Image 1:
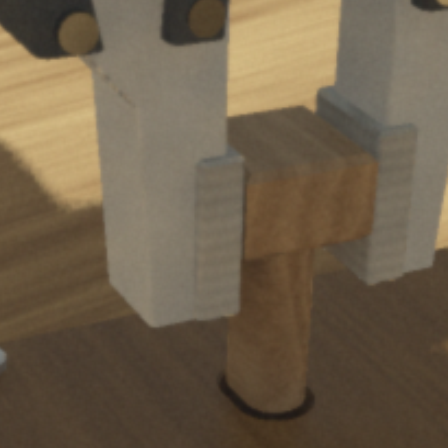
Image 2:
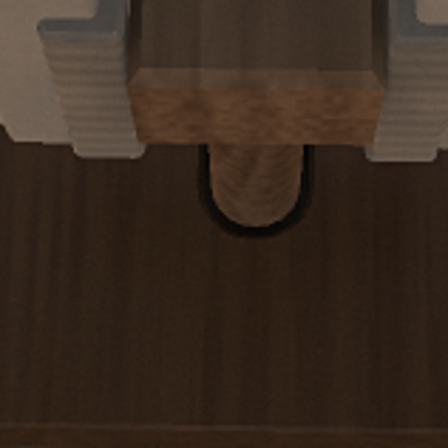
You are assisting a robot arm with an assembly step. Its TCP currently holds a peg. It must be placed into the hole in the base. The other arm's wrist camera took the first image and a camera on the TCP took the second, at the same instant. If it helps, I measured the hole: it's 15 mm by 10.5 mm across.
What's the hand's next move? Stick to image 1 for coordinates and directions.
It's lined up and straight, so slide it straight in.
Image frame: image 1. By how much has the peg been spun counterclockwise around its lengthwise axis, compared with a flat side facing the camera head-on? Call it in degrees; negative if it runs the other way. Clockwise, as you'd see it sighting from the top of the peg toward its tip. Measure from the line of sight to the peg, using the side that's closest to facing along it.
30
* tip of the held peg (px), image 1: [265, 388]
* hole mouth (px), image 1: [265, 390]
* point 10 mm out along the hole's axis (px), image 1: [268, 326]
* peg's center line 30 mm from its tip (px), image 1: [275, 188]
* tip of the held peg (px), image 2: [256, 164]
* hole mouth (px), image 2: [255, 163]
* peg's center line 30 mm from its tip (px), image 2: [257, 13]
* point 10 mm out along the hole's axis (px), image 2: [256, 121]
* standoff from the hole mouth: 0.2 mm
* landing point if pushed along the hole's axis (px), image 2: [255, 165]
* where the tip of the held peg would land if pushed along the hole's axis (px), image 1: [264, 389]
